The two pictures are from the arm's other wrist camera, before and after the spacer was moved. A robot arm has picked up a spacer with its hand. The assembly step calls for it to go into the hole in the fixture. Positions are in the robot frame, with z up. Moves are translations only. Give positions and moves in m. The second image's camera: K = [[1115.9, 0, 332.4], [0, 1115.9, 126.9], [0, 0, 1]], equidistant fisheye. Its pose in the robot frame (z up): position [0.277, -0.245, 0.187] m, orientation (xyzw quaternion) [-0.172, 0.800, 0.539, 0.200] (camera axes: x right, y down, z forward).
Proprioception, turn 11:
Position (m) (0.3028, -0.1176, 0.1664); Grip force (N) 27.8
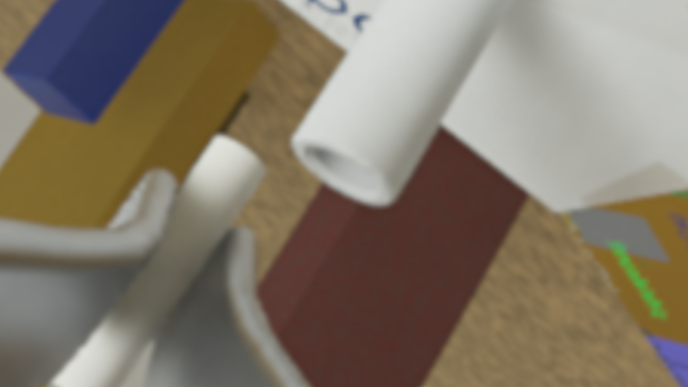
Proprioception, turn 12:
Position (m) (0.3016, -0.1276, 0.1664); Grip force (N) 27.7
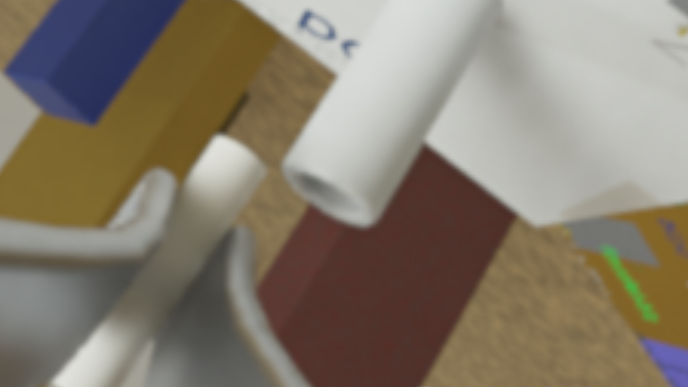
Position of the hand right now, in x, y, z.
(0.3016, -0.1276, 0.1664)

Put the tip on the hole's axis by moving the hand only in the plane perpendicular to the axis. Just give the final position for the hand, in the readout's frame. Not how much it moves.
(0.2920, -0.1212, 0.1664)

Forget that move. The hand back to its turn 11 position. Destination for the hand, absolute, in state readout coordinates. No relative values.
(0.3028, -0.1176, 0.1664)

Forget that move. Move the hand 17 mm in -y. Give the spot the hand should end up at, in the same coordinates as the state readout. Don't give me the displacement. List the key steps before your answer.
Now at (0.3016, -0.1276, 0.1664)
Move by (0.0000, -0.0170, 0.0000)
x: 0.3016 + 0.0000 = 0.3016
y: -0.1276 - 0.0170 = -0.1446
z: 0.1664 + 0.0000 = 0.1664
Answer: (0.3016, -0.1446, 0.1664)
